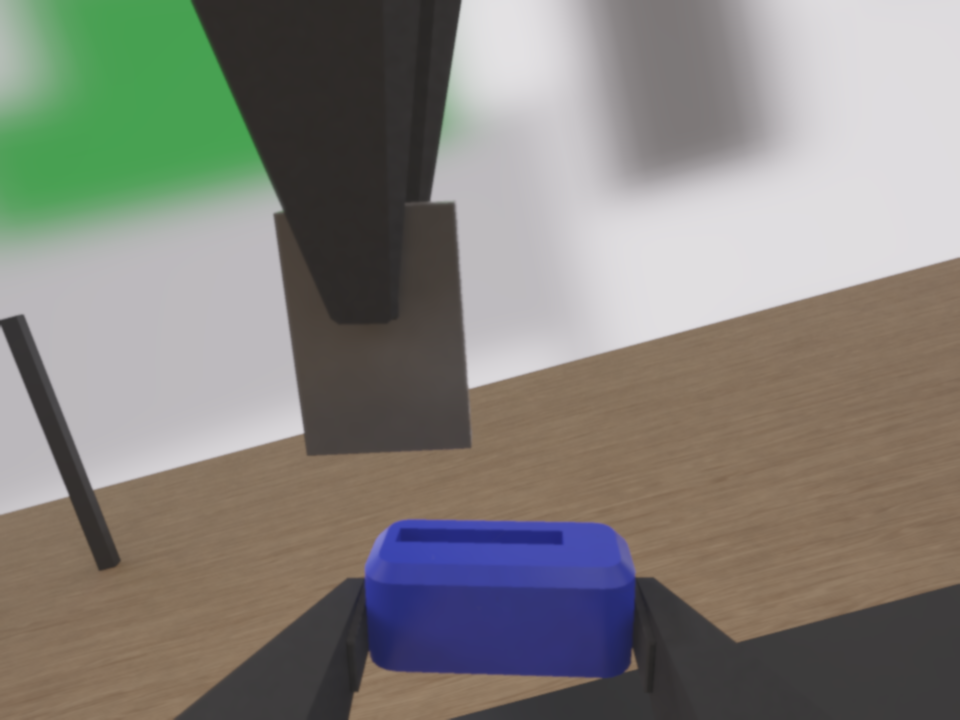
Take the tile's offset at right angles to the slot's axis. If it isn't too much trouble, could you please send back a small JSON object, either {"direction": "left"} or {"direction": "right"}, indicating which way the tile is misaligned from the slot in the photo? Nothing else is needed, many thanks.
{"direction": "left"}
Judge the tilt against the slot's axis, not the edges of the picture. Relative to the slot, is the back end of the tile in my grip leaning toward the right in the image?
No
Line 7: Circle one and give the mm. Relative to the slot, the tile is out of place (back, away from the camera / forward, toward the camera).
Back, away from the camera, 3.2 mm
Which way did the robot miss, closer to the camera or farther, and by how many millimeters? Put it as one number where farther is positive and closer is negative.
+3.2 mm
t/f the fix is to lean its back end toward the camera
false
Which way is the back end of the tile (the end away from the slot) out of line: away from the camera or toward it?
Toward it
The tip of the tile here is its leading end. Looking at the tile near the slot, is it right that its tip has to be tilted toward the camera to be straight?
Yes
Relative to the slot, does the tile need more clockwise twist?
Yes.
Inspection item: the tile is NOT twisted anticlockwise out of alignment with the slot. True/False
False
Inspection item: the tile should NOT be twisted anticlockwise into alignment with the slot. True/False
True
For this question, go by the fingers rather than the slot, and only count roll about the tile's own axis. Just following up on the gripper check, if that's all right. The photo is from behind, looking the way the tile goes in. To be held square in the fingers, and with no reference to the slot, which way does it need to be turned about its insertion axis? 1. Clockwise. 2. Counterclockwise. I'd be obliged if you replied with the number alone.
1
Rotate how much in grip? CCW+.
-8.3°
